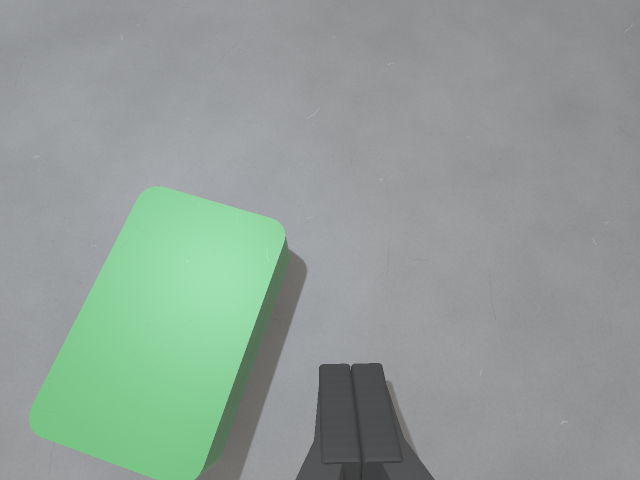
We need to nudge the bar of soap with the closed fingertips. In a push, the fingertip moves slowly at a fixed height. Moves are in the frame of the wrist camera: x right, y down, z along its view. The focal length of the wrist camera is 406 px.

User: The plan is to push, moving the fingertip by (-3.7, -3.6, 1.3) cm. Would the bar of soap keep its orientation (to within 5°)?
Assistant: No
